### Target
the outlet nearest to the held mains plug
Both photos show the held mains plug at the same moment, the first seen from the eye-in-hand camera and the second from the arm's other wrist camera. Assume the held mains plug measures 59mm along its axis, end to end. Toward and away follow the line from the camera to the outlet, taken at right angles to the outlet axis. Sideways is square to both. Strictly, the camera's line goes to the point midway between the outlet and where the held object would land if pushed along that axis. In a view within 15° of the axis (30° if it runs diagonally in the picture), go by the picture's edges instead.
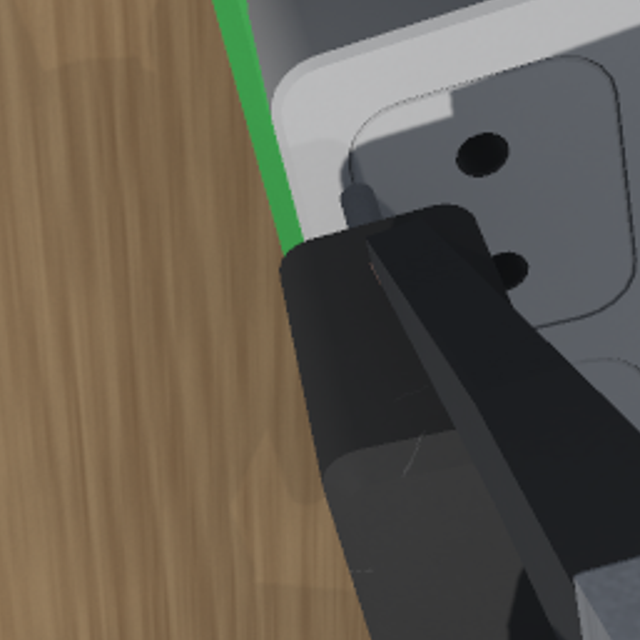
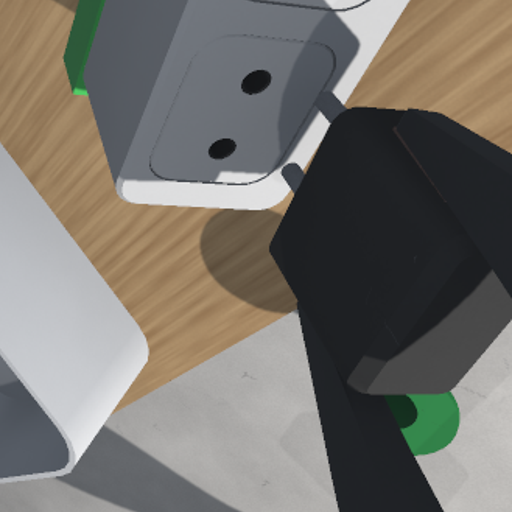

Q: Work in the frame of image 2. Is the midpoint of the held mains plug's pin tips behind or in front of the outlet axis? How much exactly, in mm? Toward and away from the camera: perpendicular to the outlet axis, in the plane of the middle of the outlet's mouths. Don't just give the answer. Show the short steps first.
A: Image 2: tip at (305, 134), outlet at (238, 117)
Image 1: tip at (369, 248), outlet at (493, 215)
Let g be the gap along the axis, d the offset away from image 2's camera, and s the offset to the right in image 2
s ≈ 10.7 mm
In image 2 it looks 10.3 mm out along the axis: 0.71 g + 0.7 d - 0.03 s = 10.3
In image 1 it looks -2.9 mm out along the axis: 0.52 g - 0.72 d + 0.45 s = -2.9
Solving: g = 2.6 mm, d = 12.6 mm
Final answer: behind, 12.6 mm
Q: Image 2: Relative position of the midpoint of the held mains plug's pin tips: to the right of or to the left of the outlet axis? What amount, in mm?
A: right, 10.7 mm
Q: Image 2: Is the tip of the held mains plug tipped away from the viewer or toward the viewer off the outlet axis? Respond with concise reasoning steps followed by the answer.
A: If it were straight, the held mains plug would be seen about 49° from end-on
It's seen about 44° from end-on
Its rear end leans 49 - 44 = 5° toward the viewer, so its tip points away from the viewer
Final answer: away
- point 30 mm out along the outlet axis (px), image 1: (553, 334)
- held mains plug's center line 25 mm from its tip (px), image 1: (404, 365)
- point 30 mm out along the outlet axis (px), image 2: (287, 214)
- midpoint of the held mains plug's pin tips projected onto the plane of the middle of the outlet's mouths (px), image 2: (301, 127)
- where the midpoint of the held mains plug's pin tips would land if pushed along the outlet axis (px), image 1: (366, 239)
